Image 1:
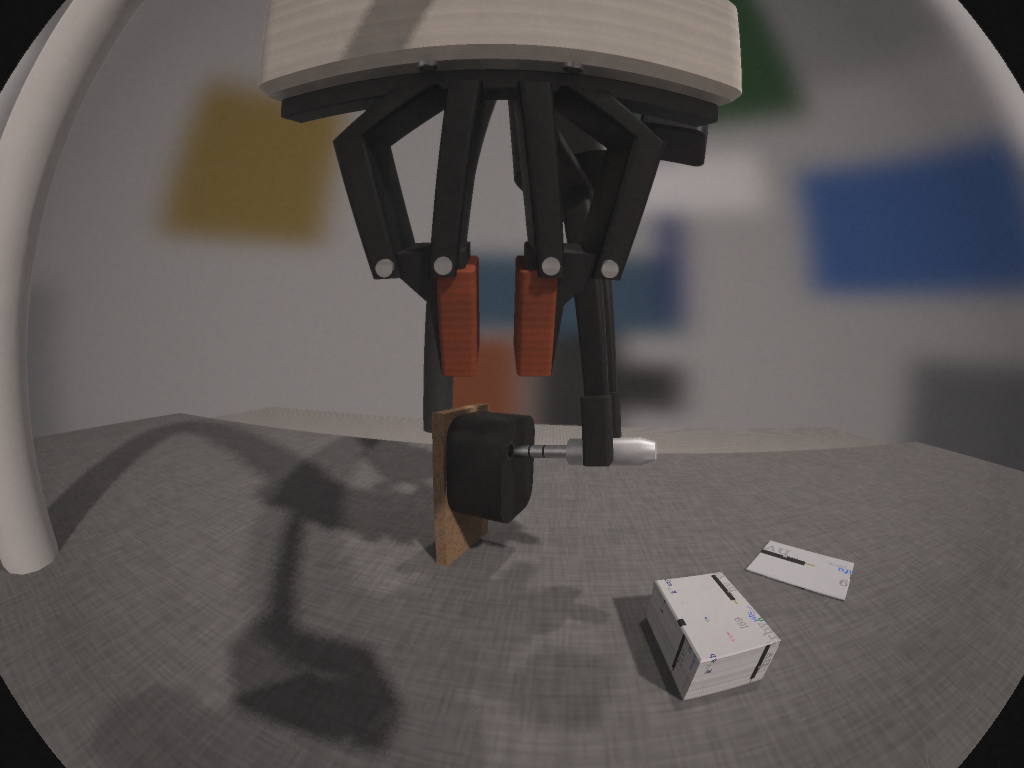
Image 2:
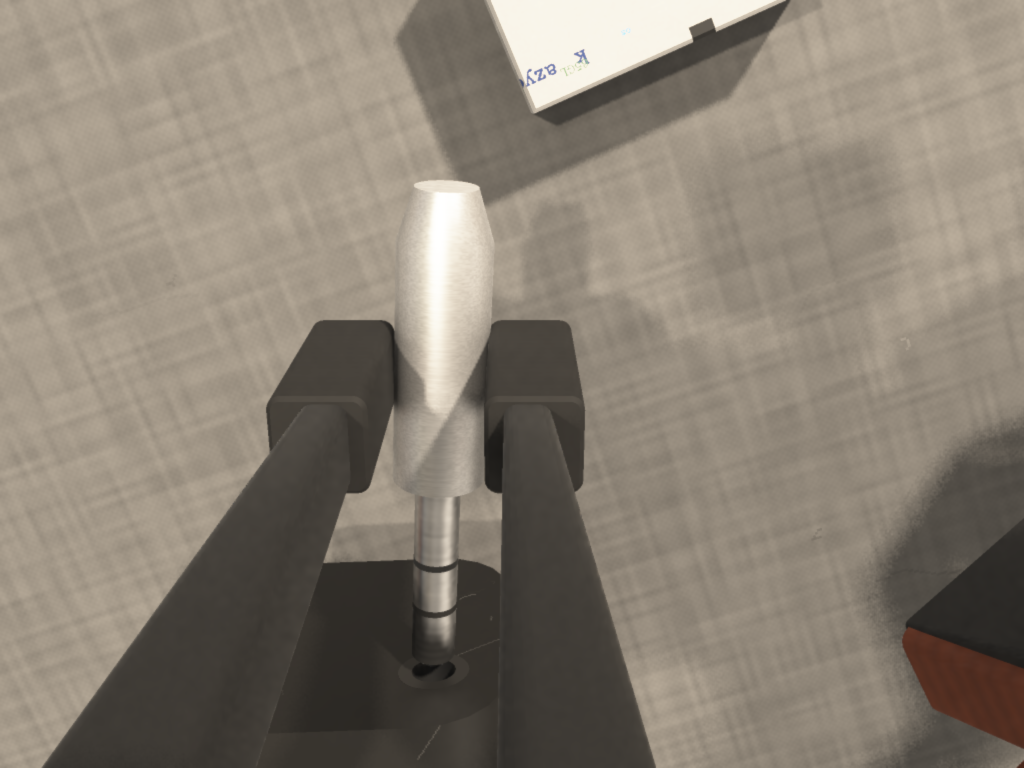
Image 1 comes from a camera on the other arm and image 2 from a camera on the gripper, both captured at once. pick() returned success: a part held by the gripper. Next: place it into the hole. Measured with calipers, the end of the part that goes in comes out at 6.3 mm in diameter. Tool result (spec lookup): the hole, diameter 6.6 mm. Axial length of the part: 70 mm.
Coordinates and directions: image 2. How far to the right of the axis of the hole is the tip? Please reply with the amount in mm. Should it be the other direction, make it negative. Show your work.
Tip at [433, 657], hole at [433, 670]
Gap along the axis ≈ 2.3 mm
Pushed straight in, it lands at [433, 671]
Its miss has a component of 0.2 px right
Scale that way ≈ 6.72 px/mm
Offset = 0.2 / 6.72 = 0.0 mm
So: 0.0
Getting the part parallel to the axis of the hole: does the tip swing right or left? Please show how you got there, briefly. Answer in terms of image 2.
Tip at [433, 657]
50 mm back along its center line: [442, 340]
If it were straight, that would be at [412, 328]
The difference has a component of 28.5 px right
At about 7.46 px/mm, that's 28.5 / 7.46 = 3.8 mm
Its rear end leans asin(3.8 / 50) = 4° that way, so its tip points left
So: right
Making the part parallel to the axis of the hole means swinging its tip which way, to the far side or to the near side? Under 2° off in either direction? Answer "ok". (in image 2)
near side
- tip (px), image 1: [514, 451]
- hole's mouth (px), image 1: [510, 450]
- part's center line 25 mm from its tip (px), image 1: [560, 451]
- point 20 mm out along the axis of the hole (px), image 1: [548, 455]
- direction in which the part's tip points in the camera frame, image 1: [-0.88, 0.07, 0.48]
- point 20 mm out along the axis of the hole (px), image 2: [425, 546]
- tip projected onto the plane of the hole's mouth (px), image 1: [510, 450]
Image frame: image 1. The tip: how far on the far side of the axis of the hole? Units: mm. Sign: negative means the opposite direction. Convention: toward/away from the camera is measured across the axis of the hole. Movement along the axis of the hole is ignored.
-0.1
